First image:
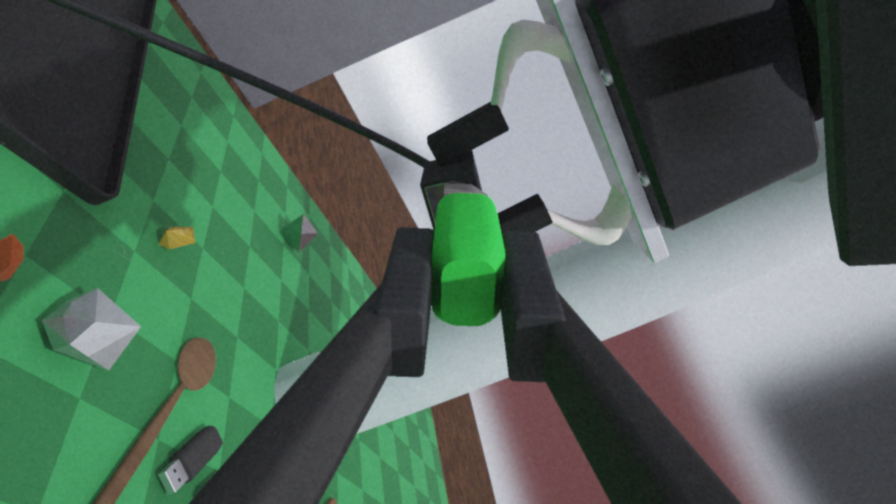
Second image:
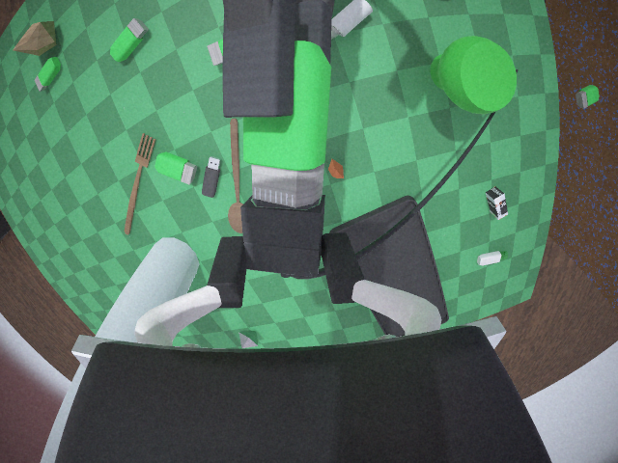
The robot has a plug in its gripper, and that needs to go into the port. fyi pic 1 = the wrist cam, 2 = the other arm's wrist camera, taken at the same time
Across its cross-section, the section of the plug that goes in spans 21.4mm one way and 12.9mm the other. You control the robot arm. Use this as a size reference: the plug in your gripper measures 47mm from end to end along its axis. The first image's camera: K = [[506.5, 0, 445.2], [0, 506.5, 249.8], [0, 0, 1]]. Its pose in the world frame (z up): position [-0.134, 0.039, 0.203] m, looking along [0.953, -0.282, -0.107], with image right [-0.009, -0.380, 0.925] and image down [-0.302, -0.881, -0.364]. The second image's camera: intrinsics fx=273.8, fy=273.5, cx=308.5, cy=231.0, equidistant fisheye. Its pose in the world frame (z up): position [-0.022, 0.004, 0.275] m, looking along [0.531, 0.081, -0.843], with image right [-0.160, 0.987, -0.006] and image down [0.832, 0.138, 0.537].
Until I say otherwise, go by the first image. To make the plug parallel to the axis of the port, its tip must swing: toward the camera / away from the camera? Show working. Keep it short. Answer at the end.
If it were straight, the plug would be seen about 23° from end-on
It's seen about 21° from end-on
Its rear end leans 23 - 21 = 2° toward the camera, so its tip points away from the camera
Answer: toward

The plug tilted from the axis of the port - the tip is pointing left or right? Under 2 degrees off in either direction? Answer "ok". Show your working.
Tip at [465, 217]
30 mm back along its center line: [466, 260]
If it were straight, that would be at [465, 263]
The difference has a component of 1.2 px right
At about 3.99 px/mm, that's 1.2 / 3.99 = 0.3 mm
Its rear end leans asin(0.3 / 30) = 1° that way, so its tip points left
Answer: ok

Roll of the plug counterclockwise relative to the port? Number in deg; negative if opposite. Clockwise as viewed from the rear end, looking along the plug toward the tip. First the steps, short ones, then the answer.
Across its tip, its midline runs from [443, 216] to [486, 217]
Matched to the port, that would run from [444, 222] to [485, 212]
So it's rolled about 16° clockwise
Answer: -16

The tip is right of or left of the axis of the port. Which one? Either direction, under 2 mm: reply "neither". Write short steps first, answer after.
Tip at [465, 217], port at [456, 216]
Gap along the axis ≈ 2.2 mm
Pushed straight in, it lands at [465, 214]
Its miss has a component of 8.2 px right
Scale that way ≈ 3.24 px/mm
Offset = 8.2 / 3.24 = 2.5 mm
Answer: right
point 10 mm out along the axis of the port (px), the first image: [456, 229]
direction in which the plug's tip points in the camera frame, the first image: [0.02, -0.42, 0.91]
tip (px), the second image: [283, 196]
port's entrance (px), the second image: [285, 200]
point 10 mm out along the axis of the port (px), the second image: [285, 171]
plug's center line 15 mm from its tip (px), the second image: [284, 150]
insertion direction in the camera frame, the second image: [-0.03, 0.89, 0.45]
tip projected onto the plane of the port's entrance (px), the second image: [283, 203]

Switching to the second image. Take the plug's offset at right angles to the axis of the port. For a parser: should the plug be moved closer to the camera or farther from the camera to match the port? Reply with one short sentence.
It should be moved farther from the camera.

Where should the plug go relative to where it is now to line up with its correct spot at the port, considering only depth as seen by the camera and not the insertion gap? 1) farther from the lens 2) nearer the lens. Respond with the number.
1
